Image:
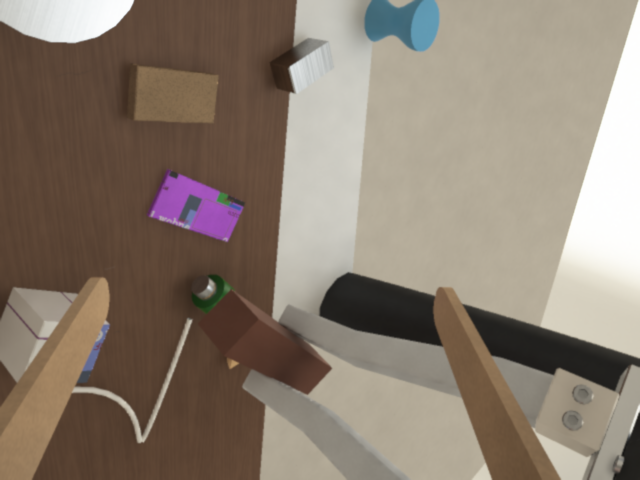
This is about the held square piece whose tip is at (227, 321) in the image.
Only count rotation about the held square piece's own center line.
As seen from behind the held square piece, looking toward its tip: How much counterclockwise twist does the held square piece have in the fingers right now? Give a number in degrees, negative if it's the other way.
17
